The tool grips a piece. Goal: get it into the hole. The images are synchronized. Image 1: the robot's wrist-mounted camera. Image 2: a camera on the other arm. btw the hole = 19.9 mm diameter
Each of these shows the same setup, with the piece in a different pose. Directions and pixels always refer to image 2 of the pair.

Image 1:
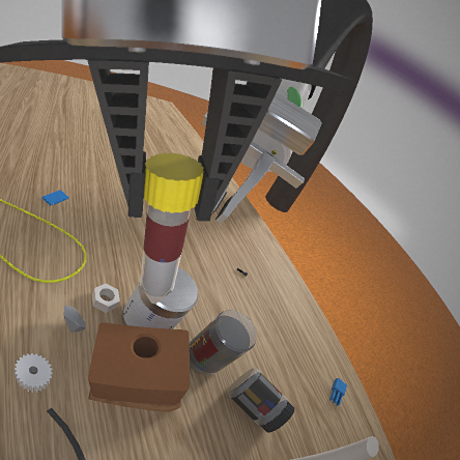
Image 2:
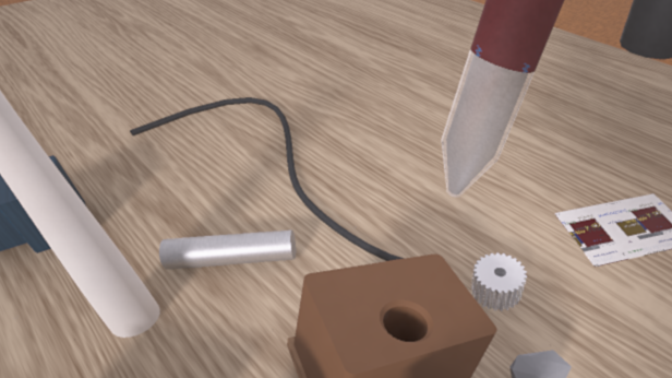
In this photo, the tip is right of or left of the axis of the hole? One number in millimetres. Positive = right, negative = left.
0.0
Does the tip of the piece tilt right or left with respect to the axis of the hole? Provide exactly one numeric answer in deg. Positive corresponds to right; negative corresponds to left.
0
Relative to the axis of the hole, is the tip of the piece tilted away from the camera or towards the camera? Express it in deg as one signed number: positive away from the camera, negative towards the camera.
0
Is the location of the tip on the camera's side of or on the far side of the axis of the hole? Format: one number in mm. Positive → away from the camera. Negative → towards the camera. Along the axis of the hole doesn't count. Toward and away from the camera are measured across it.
0.0
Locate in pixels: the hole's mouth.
x=406, y=320

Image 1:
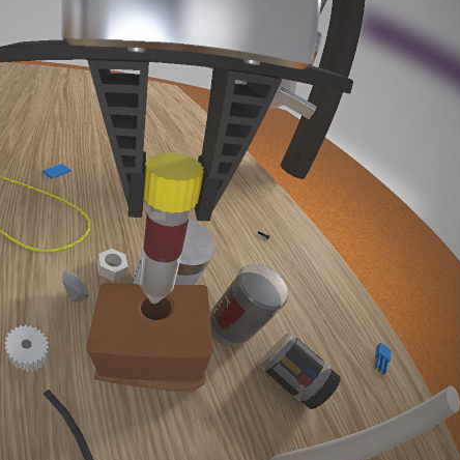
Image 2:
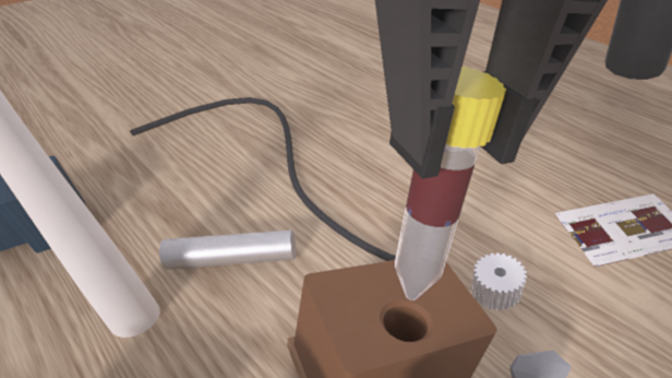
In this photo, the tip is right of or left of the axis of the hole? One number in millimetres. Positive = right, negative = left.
-1.6
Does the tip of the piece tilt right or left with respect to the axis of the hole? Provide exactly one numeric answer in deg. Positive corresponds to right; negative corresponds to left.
4
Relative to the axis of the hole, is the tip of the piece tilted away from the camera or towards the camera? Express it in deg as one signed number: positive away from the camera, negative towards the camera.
4
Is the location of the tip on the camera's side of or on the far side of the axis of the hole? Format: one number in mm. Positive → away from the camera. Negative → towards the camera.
3.3
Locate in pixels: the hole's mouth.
x=406, y=320

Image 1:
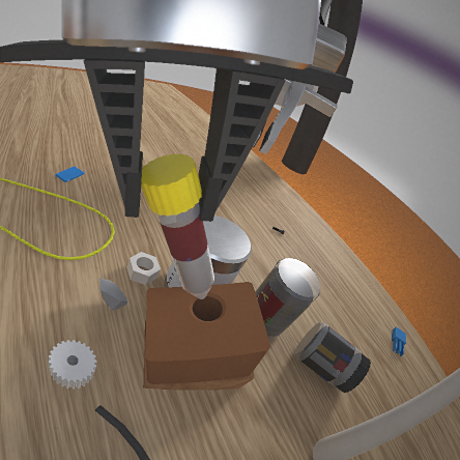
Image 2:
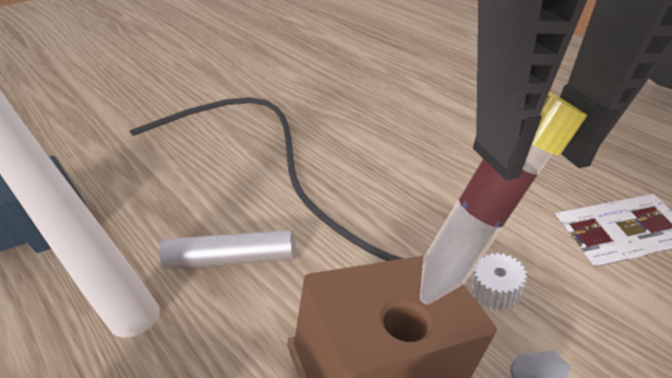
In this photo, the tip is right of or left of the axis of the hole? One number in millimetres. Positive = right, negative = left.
4.2
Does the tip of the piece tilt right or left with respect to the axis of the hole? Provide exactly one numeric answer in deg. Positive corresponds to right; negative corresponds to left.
-10
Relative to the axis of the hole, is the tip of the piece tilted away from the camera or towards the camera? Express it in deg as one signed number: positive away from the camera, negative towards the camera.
-10
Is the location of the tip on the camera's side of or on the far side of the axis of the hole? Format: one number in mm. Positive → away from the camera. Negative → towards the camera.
3.0
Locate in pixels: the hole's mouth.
x=406, y=320

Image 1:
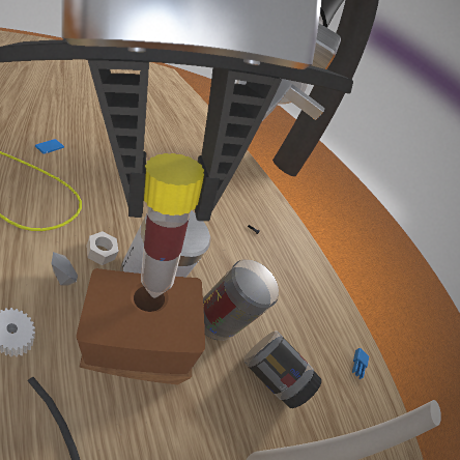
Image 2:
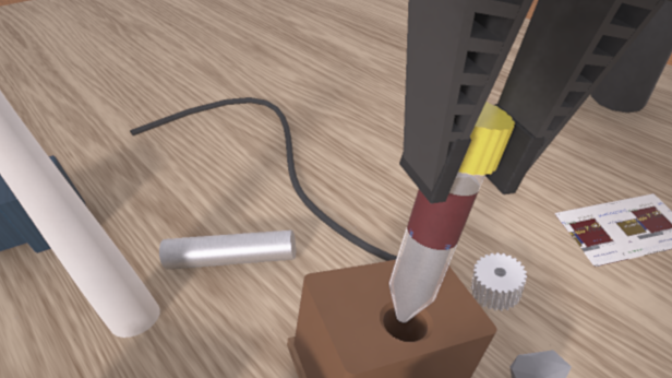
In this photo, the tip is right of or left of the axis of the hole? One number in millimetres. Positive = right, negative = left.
-2.1
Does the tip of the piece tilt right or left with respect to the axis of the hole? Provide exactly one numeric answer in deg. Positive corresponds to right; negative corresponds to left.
0
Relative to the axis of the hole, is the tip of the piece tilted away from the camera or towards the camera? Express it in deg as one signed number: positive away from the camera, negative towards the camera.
0
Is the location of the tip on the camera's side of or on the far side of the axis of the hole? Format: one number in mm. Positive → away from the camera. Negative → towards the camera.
-2.1
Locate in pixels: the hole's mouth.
x=406, y=320
